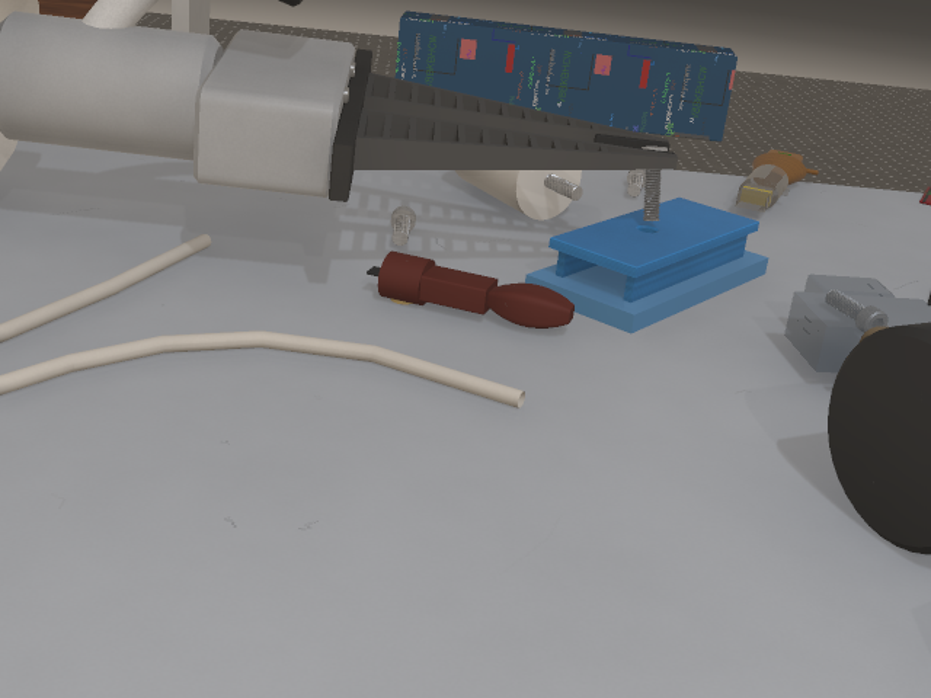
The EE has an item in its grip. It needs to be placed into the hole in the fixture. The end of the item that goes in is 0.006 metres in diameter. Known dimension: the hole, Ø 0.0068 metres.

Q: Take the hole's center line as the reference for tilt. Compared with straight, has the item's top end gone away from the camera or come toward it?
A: Away
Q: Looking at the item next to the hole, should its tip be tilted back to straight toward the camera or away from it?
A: Its tip should be tilted back away from the camera.
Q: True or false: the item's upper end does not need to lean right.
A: false
